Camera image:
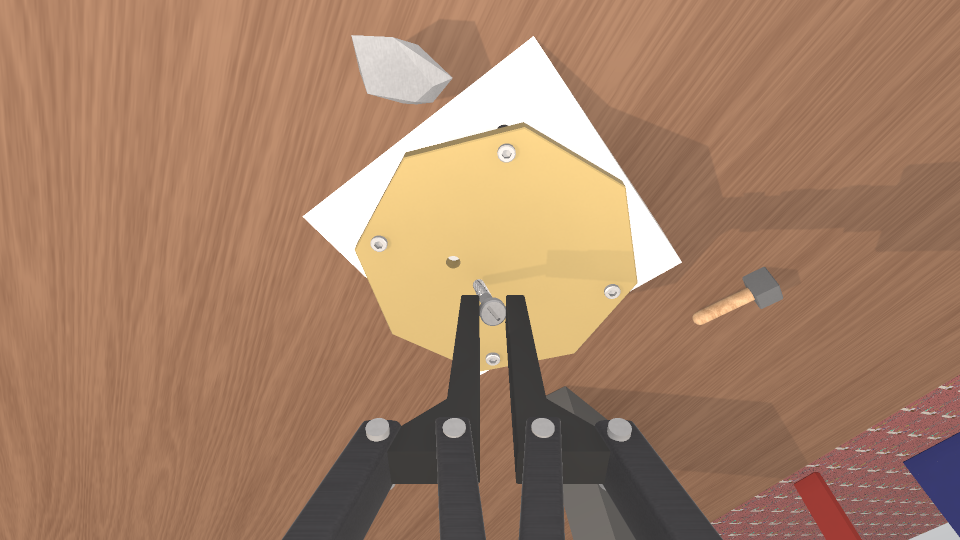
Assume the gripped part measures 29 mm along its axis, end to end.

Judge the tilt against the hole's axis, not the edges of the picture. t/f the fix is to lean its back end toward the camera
false

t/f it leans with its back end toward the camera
true

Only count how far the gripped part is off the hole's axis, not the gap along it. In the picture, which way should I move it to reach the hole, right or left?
left

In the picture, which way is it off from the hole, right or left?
right

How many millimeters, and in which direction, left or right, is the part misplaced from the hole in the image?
8.6 mm, right

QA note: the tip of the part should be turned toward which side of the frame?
Right

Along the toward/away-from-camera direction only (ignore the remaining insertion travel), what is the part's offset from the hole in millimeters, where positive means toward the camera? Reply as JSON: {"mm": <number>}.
{"mm": -6.4}

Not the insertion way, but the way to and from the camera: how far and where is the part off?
6.4 mm too far from the camera
